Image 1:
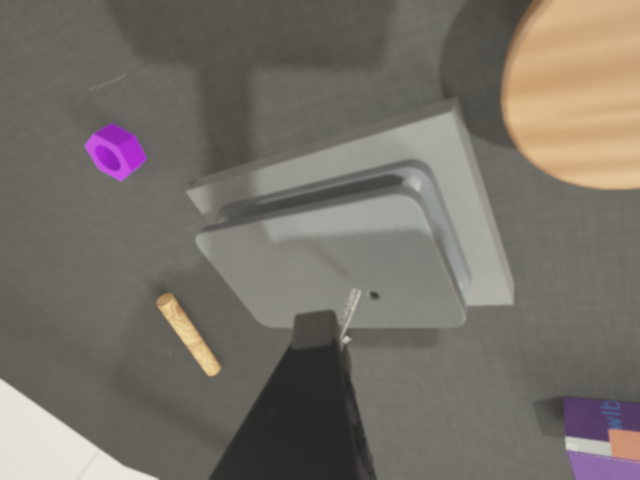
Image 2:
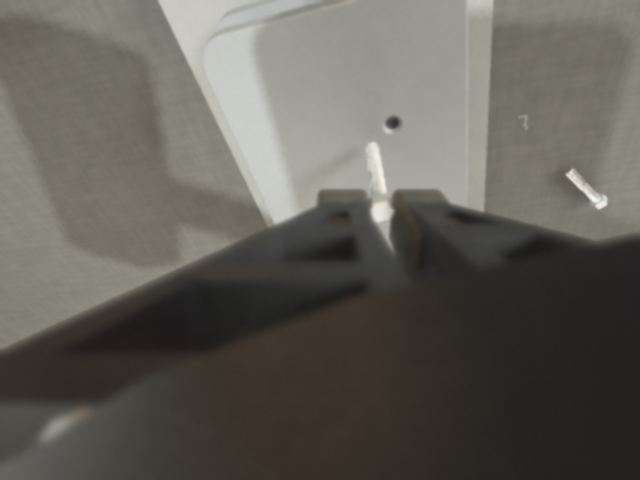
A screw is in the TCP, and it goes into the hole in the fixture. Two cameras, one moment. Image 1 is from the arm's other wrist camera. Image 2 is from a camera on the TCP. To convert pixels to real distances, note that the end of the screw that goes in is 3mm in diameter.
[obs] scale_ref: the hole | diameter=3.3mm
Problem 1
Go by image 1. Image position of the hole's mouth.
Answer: (373, 296)
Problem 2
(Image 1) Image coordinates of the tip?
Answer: (356, 291)
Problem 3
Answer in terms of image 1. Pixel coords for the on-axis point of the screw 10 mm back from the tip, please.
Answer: (346, 315)
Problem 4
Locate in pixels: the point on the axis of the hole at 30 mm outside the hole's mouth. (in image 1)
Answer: (343, 375)
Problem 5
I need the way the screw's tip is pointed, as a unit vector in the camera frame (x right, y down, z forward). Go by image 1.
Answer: [0.35, -0.64, 0.69]
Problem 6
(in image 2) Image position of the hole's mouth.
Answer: (392, 124)
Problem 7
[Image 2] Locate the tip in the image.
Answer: (372, 147)
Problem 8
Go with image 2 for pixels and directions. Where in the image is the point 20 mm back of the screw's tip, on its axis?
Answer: (380, 204)
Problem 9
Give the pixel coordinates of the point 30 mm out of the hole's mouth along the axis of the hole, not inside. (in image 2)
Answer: (412, 212)
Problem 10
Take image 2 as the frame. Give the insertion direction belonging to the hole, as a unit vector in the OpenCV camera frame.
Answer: [0.00, -0.70, 0.71]
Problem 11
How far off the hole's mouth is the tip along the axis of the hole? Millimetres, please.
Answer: 2.8 mm
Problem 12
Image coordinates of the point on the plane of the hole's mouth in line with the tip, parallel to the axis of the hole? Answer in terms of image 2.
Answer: (371, 141)
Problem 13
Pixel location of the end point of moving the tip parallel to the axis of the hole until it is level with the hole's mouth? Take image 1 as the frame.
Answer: (358, 285)
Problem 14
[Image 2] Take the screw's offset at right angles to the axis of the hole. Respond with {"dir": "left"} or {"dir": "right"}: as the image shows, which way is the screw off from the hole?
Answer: {"dir": "left"}
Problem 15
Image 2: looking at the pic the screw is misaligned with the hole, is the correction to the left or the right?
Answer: to the right
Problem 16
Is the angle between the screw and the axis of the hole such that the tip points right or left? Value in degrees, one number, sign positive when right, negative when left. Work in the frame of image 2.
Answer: 0
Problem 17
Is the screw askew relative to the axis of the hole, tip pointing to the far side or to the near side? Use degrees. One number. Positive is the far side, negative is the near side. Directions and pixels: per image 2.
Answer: 0
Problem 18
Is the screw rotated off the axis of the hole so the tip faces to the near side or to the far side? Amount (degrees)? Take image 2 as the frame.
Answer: 0°
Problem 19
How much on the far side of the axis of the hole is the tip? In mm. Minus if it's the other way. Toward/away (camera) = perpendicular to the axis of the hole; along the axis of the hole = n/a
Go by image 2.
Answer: 3.1
